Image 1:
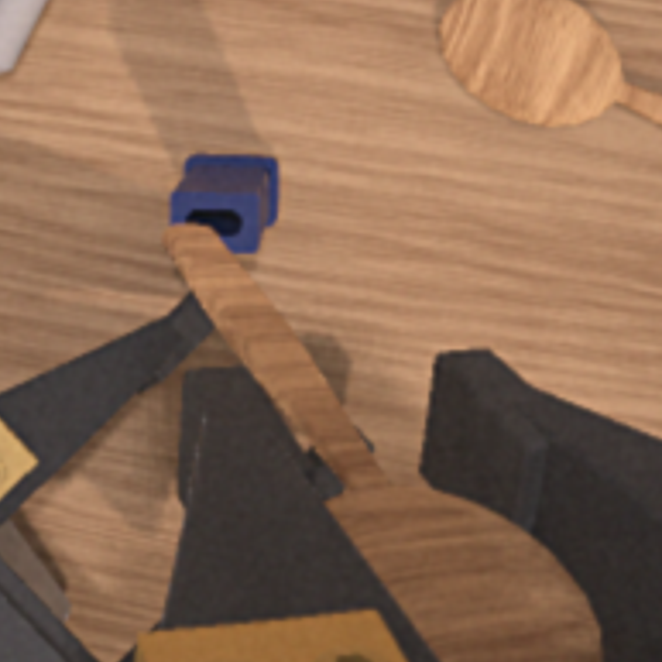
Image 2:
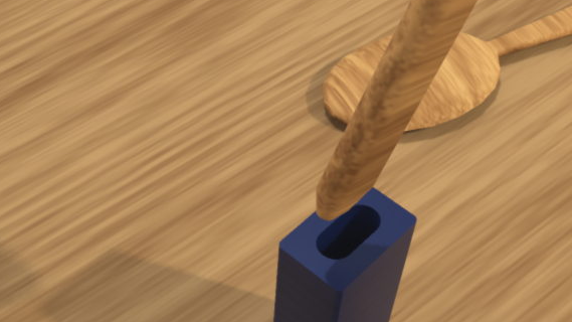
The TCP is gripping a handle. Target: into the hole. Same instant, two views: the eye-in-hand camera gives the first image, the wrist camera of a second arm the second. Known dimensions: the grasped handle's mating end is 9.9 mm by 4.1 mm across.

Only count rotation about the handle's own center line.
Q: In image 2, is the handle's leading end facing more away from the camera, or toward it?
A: Away
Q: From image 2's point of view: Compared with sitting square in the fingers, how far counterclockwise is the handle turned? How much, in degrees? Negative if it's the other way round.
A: 0
